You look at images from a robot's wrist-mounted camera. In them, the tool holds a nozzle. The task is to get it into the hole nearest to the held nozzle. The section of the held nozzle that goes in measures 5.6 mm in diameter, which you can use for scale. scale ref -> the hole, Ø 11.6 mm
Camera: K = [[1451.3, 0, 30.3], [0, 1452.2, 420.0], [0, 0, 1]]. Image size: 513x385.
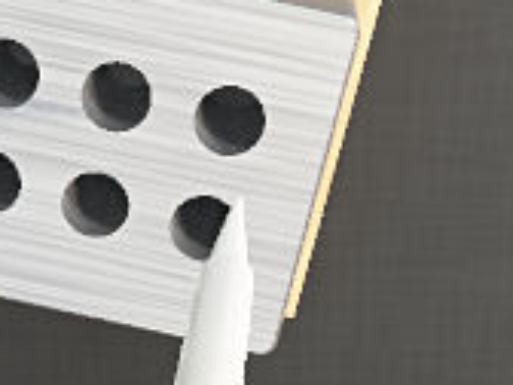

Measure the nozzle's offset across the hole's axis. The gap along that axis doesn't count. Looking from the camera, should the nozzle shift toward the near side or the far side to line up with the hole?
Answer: Near side
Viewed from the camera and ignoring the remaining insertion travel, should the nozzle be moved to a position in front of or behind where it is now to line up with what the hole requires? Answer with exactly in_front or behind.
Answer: in_front
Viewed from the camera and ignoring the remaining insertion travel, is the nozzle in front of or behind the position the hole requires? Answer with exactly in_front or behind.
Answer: behind
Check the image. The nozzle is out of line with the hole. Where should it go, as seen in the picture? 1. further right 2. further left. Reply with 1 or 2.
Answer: 2
